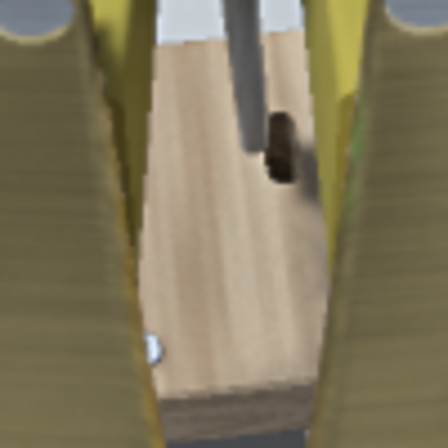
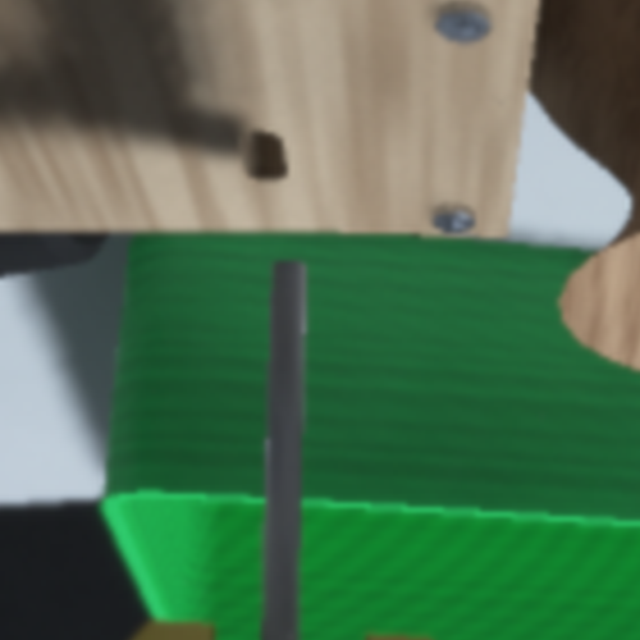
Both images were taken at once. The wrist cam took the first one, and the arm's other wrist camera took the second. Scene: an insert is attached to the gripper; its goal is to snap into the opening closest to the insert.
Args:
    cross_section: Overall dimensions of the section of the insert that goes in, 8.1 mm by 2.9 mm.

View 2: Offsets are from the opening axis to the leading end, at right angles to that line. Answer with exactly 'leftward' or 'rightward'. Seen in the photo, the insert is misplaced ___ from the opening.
rightward
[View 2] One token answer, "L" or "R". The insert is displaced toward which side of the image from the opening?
R
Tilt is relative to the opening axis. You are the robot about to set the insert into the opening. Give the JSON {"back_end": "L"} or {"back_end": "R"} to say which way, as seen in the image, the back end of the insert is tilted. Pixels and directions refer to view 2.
{"back_end": "R"}
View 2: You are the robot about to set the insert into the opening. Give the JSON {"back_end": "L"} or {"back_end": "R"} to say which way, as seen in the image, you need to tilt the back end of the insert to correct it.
{"back_end": "L"}
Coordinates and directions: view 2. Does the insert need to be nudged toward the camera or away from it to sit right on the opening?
Away from it
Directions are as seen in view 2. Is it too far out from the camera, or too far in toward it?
Too far in toward the camera, 1.8 mm.
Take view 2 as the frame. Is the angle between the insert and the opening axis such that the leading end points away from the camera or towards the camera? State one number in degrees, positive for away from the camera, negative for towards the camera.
0
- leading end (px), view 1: (253, 119)
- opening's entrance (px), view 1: (281, 147)
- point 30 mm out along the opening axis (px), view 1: (286, 31)
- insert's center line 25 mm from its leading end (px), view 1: (242, 11)
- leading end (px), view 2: (288, 280)
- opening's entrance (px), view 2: (263, 156)
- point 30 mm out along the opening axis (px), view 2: (237, 478)
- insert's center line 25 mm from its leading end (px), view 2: (281, 568)
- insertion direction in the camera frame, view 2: [0.05, -0.98, 0.18]
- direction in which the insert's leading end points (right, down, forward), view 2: [0.01, -0.98, 0.18]
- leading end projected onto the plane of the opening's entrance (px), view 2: (298, 149)
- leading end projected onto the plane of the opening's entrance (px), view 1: (253, 162)
